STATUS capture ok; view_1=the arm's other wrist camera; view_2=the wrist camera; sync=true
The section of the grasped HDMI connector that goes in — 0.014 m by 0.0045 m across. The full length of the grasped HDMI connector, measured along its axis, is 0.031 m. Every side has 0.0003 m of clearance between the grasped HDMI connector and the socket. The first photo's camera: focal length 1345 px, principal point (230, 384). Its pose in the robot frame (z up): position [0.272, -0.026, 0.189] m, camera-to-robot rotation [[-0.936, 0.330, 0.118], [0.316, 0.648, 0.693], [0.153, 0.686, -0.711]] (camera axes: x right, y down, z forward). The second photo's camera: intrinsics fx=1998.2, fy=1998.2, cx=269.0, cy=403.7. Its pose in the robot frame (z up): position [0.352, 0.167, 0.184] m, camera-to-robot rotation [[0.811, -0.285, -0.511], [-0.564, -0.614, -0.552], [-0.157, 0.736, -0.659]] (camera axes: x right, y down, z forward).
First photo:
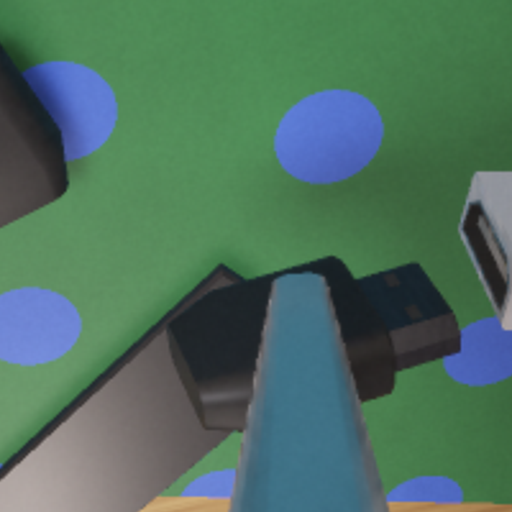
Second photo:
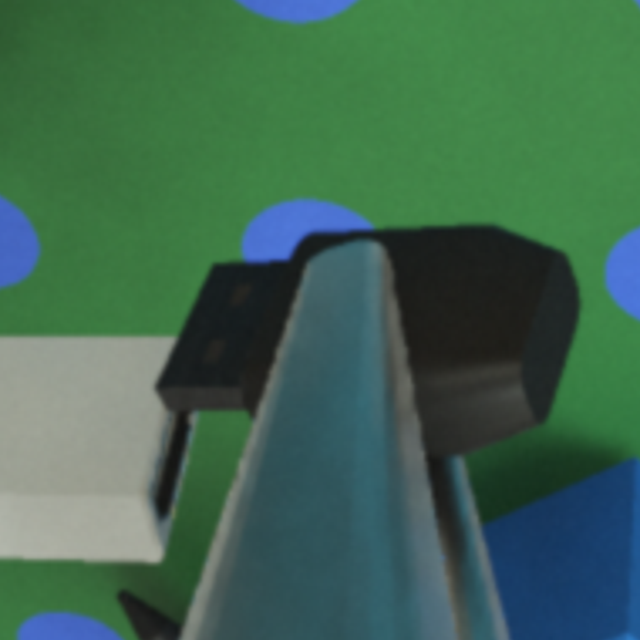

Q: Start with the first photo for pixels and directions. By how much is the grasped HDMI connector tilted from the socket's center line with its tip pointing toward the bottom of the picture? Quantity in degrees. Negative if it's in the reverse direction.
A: -16
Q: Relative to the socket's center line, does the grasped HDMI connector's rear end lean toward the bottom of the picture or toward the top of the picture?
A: Down
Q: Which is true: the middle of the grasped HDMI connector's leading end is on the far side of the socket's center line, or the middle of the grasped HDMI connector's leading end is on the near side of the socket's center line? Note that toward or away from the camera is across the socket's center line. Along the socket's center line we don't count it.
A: Far side
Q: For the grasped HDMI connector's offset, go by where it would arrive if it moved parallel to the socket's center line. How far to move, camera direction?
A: 8.3 mm toward the camera.
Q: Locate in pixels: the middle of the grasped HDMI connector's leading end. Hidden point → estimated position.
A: (435, 300)
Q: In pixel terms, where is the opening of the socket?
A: (486, 248)
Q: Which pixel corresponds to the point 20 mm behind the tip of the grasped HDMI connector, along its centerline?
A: (276, 348)
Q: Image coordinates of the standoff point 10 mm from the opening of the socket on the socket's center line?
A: (400, 248)
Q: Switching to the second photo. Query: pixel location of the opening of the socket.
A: (174, 447)
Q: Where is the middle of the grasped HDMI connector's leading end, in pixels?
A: (192, 342)
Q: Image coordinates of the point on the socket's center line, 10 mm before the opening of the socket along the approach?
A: (290, 449)
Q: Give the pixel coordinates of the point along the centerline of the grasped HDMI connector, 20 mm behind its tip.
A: (416, 339)
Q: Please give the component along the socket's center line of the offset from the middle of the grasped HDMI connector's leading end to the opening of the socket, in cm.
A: 0.29
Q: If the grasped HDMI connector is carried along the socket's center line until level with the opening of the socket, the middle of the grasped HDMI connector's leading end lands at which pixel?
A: (157, 342)
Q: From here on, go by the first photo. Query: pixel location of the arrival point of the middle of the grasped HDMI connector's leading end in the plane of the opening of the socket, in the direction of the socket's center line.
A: (459, 300)
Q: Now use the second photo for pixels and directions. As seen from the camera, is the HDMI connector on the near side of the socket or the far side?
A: near
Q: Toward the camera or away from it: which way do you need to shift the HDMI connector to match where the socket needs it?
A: Away
